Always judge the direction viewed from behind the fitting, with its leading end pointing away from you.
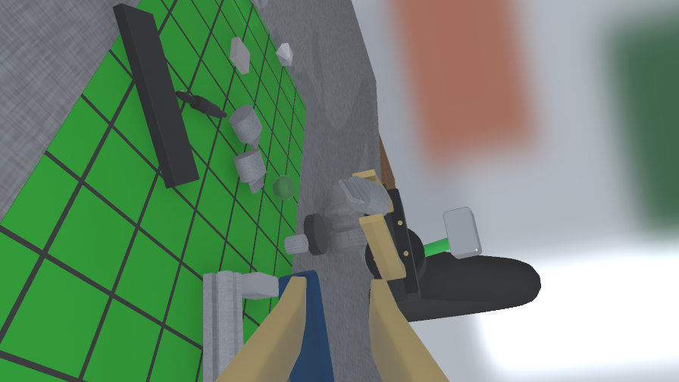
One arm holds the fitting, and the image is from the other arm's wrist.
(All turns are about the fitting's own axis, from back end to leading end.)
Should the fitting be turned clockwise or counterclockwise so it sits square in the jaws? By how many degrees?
Counterclockwise, 26 degrees
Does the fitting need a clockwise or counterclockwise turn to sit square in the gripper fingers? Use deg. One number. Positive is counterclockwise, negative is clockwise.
26
